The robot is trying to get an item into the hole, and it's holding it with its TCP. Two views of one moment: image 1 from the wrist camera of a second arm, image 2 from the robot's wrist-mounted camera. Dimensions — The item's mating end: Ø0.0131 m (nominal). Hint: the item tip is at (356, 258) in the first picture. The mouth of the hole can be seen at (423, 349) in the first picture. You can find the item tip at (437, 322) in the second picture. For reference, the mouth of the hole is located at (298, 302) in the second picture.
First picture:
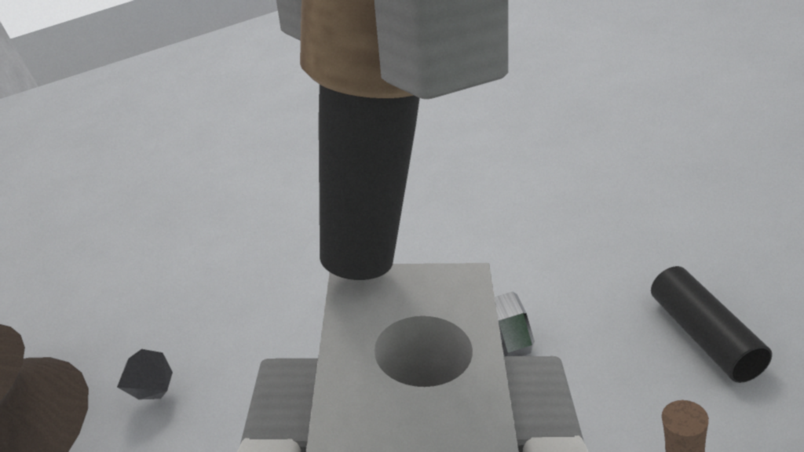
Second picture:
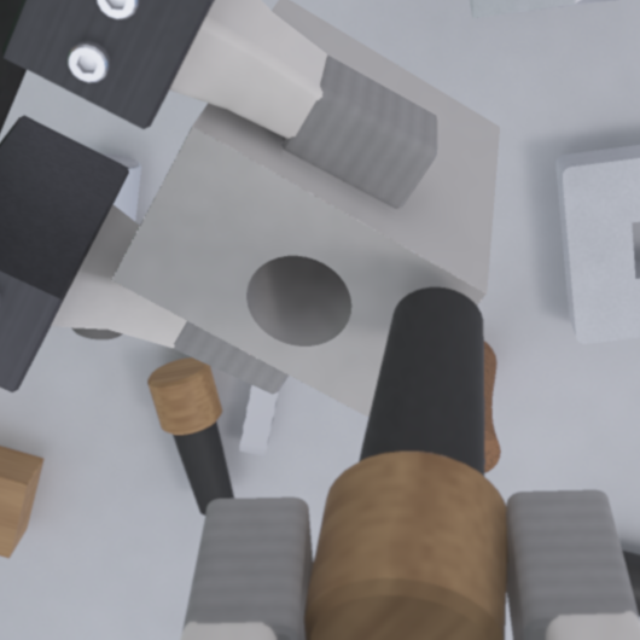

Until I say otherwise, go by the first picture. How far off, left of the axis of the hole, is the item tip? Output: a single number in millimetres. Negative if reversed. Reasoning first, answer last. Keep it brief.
Leading end at (356, 258), hole at (423, 349)
Gap along the axis ≈ 4.1 mm
Pushed straight in, it lands at (357, 279)
Its miss has a component of 63.0 px left
Scale that way ≈ 6.94 px/mm
Offset = 63.0 / 6.94 = 9.1 mm
So: 9.1
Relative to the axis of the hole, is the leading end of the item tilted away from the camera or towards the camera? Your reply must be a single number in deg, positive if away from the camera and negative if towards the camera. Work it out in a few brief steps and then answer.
If it were straight, the item would be seen about 52° from end-on
It's seen about 56° from end-on
Its back end leans 56 - 52 = 4° away from the camera, so its leading end points towards the camera
So: -4
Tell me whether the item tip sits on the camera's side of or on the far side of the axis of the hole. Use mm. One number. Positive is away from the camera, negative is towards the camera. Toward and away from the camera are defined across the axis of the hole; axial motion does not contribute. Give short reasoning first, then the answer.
The first picture: leading end at (356, 258), hole at (423, 349)
The second picture: leading end at (437, 322), hole at (298, 302)
Let g be the gap along the axis, d the offset away from the first picture's camera, and s the offset to the right in the first picture
s ≈ -9.1 mm
In the first picture it looks 13.3 mm out along the axis: 0.7 g + 0.71 d + 0.05 s = 13.3
In the second picture it looks 16.5 mm across the axis (right is positive): 0.99 d - 0.16 s = 16.5
Solving: g = 4.2 mm, d = 15.2 mm
So: 15.2
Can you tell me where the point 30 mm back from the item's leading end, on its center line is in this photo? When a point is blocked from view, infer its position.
(371, 64)
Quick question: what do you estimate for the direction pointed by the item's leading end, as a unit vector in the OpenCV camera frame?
[-0.10, 0.85, 0.52]
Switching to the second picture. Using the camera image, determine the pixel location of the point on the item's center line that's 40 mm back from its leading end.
(406, 601)
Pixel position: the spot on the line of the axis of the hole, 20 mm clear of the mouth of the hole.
(265, 397)
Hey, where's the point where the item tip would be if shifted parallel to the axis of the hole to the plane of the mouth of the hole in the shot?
(440, 304)
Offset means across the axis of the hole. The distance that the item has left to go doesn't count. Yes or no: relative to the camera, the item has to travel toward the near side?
No
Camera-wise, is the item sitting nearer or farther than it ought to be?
nearer
